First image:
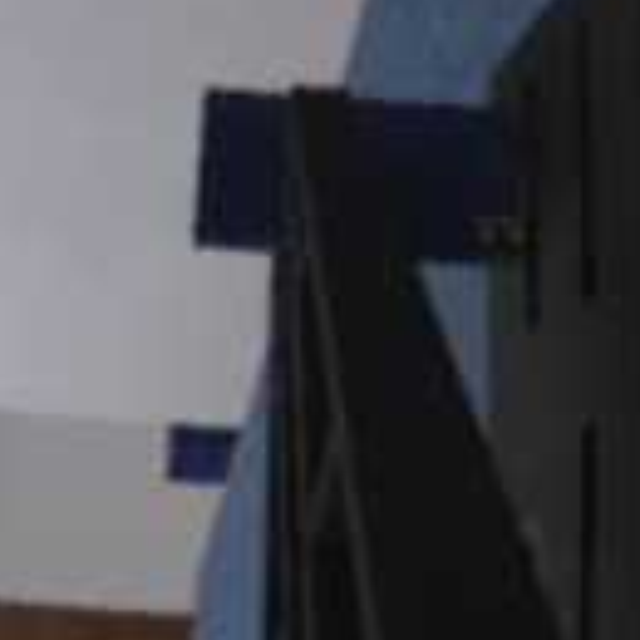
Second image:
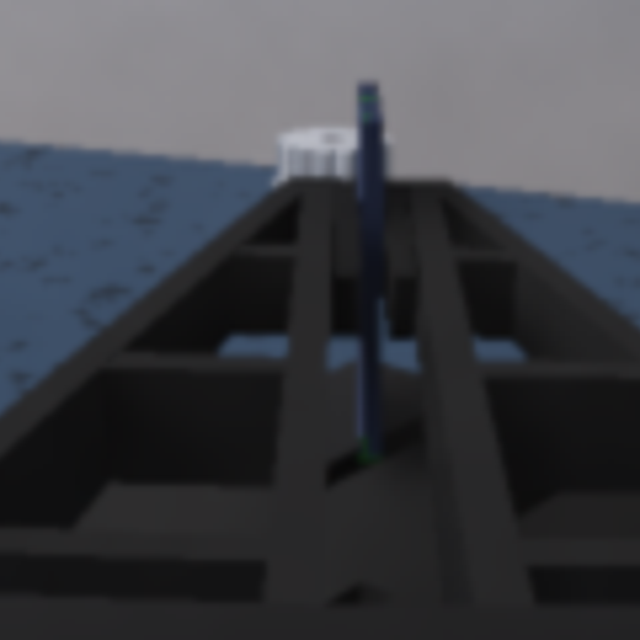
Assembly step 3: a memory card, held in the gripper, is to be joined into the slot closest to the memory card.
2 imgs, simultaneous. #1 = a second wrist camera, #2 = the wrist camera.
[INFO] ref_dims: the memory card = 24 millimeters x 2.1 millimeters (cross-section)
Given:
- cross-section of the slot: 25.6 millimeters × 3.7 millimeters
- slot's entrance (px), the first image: (532, 202)
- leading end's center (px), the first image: (512, 183)
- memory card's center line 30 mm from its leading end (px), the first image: (217, 163)
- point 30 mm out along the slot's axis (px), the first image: (229, 187)
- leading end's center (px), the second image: (368, 419)
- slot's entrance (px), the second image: (384, 446)
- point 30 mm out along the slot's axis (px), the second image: (394, 144)
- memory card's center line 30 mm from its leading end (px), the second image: (369, 120)
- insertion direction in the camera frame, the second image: [-0.04, 0.95, 0.30]
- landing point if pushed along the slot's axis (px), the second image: (368, 426)
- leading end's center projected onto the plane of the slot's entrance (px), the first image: (520, 183)
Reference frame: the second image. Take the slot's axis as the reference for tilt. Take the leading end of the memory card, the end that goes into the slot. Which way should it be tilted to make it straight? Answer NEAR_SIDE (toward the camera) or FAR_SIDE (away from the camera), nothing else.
FAR_SIDE
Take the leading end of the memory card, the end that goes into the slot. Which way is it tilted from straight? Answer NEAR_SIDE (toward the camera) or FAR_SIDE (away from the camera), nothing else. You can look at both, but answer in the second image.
NEAR_SIDE
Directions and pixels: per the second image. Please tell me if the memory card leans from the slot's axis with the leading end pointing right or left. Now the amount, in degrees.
right, 1 degree
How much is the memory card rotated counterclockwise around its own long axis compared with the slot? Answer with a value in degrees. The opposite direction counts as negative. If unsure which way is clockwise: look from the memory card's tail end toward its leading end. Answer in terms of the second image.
+38
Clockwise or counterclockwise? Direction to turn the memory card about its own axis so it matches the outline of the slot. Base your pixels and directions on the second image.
clockwise
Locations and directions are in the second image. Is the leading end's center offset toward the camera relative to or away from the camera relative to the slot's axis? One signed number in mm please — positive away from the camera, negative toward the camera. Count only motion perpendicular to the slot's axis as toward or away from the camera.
+5
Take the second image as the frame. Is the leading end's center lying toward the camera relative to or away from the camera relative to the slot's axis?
away
